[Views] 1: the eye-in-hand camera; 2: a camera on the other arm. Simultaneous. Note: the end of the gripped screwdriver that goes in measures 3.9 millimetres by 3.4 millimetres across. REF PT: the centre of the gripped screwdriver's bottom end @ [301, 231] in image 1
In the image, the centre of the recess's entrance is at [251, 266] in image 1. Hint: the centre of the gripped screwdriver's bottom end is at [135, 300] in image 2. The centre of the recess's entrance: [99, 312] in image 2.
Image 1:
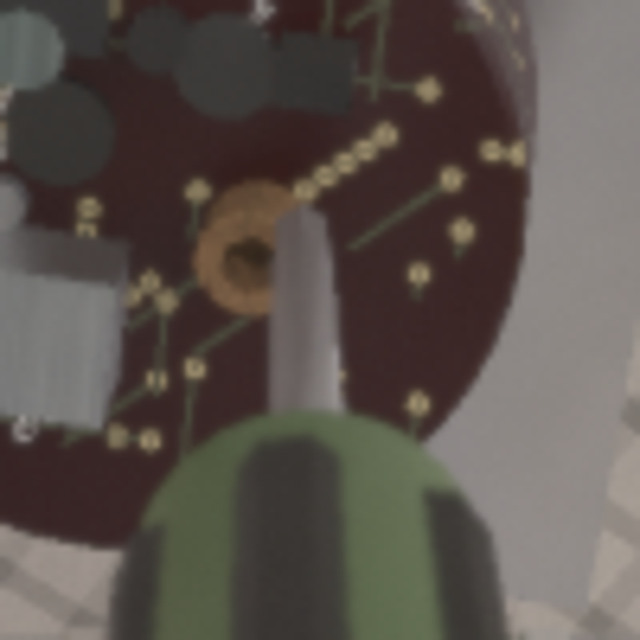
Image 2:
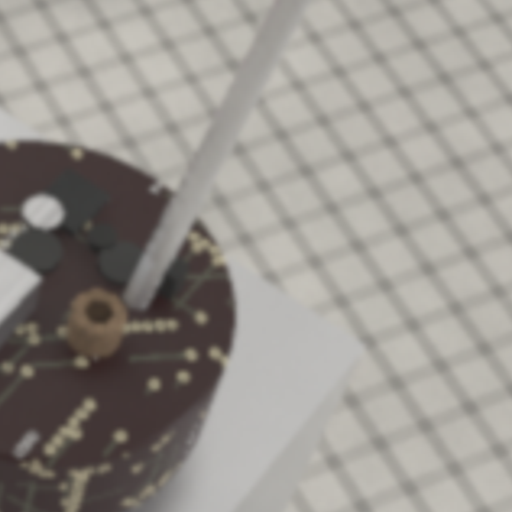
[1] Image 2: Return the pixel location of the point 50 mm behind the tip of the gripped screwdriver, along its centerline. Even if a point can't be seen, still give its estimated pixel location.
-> [271, 40]

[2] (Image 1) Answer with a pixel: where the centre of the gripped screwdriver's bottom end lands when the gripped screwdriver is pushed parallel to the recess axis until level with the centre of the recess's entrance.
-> [304, 221]

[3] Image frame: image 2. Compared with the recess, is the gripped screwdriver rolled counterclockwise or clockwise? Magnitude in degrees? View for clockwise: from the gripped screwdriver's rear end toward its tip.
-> Hard to tell from this view: somewhere between 5° clockwise and 23° counterclockwise. A closer look or another angle would help.

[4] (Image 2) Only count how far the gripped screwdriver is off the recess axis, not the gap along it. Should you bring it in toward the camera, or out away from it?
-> In toward the camera

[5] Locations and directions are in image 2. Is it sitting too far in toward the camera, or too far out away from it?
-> Too far out away from it

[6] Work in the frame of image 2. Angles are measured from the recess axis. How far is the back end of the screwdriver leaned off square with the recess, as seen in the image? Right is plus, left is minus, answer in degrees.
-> 8°

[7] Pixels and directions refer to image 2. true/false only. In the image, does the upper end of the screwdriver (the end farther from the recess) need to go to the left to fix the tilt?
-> true

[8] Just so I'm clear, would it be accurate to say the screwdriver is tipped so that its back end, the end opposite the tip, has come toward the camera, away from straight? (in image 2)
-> No

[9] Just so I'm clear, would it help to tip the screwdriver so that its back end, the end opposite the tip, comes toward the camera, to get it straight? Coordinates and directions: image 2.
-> Yes

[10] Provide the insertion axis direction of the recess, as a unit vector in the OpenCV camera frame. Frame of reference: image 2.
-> [-0.06, 0.51, 0.86]

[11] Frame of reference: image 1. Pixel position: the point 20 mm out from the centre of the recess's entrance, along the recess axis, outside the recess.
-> [217, 391]

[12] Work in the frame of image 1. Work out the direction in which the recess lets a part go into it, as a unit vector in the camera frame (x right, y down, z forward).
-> [0.09, -0.41, 0.91]

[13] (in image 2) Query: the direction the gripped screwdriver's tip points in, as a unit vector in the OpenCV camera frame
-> [-0.23, 0.57, 0.79]

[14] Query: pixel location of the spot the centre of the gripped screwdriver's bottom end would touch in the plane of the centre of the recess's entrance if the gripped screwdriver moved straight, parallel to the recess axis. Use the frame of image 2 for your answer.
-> [133, 306]

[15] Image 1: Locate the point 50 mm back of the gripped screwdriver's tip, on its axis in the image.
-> [307, 448]

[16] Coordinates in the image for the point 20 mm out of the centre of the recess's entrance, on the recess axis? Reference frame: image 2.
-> [121, 227]

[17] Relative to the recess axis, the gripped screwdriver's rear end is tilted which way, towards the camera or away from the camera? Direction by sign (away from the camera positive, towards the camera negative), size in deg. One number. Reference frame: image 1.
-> -11

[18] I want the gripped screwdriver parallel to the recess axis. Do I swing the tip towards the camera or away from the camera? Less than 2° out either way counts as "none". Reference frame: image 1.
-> towards
